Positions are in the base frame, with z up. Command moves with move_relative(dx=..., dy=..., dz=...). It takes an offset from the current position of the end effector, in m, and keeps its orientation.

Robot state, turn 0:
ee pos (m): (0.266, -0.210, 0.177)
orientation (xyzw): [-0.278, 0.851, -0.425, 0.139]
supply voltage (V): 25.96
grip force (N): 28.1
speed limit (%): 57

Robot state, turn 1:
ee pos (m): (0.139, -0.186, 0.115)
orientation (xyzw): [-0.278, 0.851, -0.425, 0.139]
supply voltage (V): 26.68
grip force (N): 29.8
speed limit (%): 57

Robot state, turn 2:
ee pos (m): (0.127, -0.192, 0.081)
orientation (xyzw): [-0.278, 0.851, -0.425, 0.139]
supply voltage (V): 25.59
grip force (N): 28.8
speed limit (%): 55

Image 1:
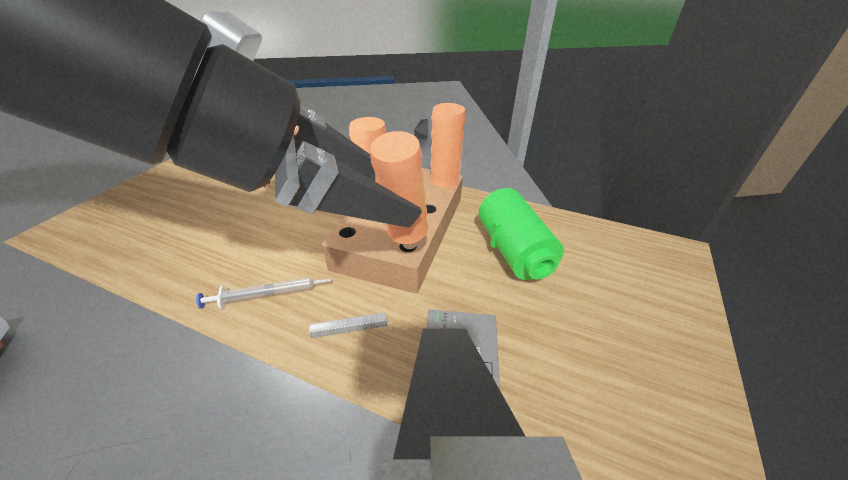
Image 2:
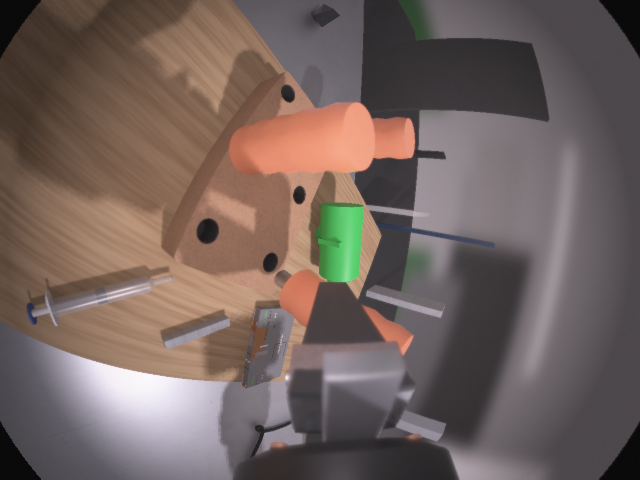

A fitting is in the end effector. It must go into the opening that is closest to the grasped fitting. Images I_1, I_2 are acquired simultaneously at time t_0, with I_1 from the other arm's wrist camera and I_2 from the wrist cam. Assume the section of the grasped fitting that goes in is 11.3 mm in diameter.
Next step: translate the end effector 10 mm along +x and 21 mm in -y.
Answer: move_relative(dx=0.010, dy=-0.021, dz=0.000)

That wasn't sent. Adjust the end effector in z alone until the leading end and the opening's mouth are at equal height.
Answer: move_relative(dx=0.000, dy=0.000, dz=-0.010)
